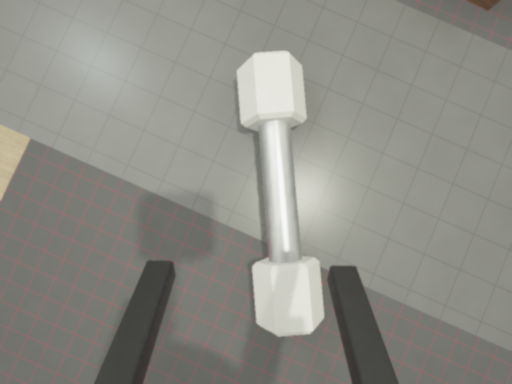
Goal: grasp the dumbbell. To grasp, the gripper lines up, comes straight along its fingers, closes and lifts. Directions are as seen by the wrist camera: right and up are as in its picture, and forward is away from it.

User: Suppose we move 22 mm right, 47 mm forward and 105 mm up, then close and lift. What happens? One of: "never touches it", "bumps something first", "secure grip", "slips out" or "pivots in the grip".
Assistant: never touches it

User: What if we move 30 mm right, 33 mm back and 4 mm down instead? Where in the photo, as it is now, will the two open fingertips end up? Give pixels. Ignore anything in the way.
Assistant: [243, 309] and [448, 315]

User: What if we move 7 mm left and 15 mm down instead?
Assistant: [157, 304] and [310, 308]

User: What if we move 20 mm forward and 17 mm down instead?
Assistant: [186, 293] and [318, 297]
